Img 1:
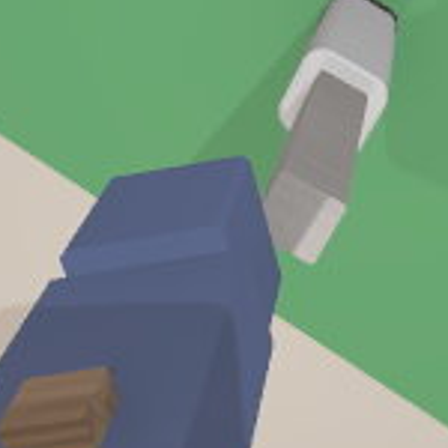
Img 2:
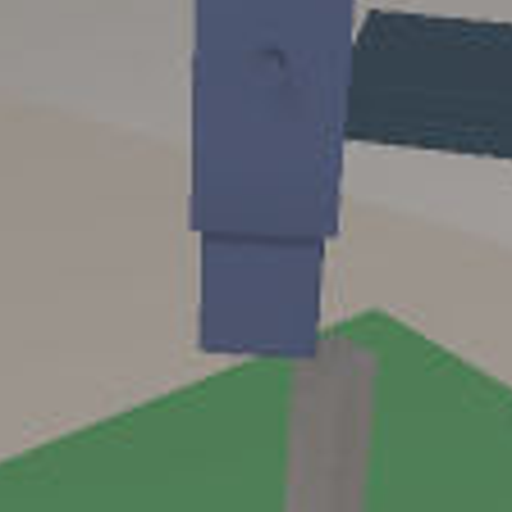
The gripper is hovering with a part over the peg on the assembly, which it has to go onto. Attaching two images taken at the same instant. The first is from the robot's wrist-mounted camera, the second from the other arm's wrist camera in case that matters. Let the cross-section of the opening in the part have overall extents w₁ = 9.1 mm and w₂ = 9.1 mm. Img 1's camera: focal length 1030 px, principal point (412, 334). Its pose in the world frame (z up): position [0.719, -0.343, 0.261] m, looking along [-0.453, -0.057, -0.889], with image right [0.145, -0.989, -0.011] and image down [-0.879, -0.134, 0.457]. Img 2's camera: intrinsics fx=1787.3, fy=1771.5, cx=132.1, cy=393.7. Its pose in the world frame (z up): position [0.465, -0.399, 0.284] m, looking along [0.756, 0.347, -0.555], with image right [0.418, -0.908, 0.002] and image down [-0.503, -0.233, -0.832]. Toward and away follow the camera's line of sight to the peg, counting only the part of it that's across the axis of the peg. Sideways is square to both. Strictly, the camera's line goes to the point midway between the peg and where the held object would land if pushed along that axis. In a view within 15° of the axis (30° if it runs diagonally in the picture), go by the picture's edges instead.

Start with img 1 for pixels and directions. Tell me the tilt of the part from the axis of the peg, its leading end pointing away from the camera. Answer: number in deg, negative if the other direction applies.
-3.1
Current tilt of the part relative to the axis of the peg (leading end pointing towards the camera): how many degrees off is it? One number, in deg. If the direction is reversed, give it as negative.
3.1
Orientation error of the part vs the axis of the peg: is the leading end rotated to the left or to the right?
Left
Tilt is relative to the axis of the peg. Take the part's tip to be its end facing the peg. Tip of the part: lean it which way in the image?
Right
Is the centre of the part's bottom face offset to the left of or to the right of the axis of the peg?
Left
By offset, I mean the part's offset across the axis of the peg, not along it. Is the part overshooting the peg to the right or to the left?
left
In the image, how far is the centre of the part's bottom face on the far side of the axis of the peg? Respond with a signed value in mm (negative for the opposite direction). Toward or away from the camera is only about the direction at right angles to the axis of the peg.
5.0
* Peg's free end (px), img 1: (297, 218)
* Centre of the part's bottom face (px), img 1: (197, 231)
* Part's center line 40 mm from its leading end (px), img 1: (110, 440)
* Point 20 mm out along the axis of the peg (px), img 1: (275, 289)
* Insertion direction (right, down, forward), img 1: [0.01, -0.46, 0.89]
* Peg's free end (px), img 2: (335, 354)
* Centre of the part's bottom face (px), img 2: (260, 323)
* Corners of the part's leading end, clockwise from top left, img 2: (207, 288), (319, 295), (316, 360), (198, 353)
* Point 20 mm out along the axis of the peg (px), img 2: (345, 232)
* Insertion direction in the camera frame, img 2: [0.00, 0.83, 0.55]
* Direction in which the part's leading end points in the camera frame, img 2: [0.01, 0.79, 0.61]
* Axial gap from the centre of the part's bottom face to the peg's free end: 3.5 mm
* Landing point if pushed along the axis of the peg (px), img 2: (259, 344)
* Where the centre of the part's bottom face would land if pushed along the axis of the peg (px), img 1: (203, 220)
